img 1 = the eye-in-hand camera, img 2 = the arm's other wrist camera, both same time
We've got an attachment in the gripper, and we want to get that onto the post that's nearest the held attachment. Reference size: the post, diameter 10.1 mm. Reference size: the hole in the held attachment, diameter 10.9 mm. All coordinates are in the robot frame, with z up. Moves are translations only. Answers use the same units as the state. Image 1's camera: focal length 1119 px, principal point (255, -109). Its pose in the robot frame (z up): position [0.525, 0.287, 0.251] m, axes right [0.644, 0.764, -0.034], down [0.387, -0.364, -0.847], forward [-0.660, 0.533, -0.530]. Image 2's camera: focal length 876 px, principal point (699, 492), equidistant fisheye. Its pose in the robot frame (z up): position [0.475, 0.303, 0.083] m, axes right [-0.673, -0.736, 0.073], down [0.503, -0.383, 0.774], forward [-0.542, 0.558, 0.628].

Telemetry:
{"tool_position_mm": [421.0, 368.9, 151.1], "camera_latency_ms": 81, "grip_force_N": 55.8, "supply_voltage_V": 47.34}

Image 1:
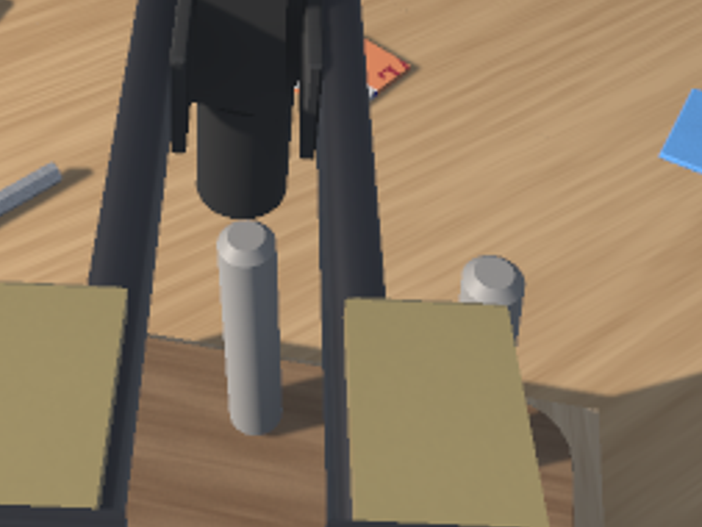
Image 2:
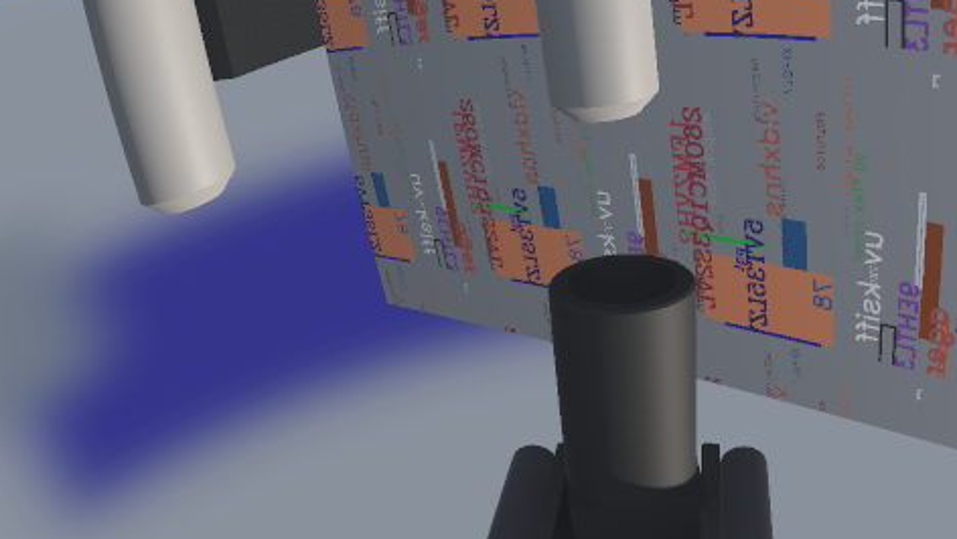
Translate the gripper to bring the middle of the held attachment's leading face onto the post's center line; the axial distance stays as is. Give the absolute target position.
[418.4, 371.2, 151.1]
